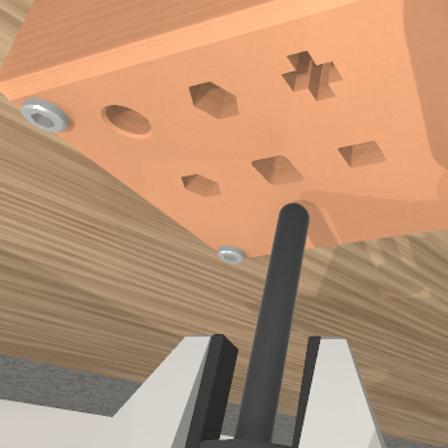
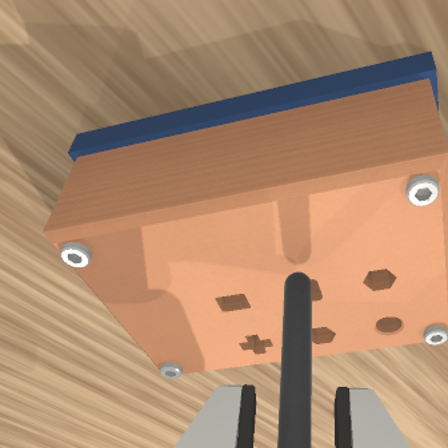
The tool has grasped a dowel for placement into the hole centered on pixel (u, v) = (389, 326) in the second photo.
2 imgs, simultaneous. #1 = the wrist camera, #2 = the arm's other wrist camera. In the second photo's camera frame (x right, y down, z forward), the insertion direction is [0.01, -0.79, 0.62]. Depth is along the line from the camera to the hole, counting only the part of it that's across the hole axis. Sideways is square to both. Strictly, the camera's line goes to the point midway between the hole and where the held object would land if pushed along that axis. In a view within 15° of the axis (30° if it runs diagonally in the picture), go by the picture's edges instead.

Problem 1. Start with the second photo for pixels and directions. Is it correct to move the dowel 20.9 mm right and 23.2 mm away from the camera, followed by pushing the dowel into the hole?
No. Swing the dowel's rear end 2° towards the camera, pivoting on its tip. Then make that move, and push it straight in.
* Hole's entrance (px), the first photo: (127, 122)
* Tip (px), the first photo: (296, 206)
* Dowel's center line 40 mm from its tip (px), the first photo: (261, 393)
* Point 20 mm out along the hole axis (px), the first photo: (93, 221)
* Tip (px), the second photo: (298, 275)
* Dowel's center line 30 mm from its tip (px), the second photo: (295, 395)
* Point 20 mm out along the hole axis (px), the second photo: (396, 394)
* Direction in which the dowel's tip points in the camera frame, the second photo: [0.01, -0.81, 0.58]
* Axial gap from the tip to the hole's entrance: 2.3 mm
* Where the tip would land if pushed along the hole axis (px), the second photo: (298, 267)
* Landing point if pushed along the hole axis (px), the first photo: (297, 196)
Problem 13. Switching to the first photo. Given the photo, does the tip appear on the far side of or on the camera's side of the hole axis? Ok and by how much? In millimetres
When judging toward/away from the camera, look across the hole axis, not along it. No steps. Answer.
Far side, 5.6 mm
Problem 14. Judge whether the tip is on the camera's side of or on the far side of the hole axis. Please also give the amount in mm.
Far side, 5.6 mm
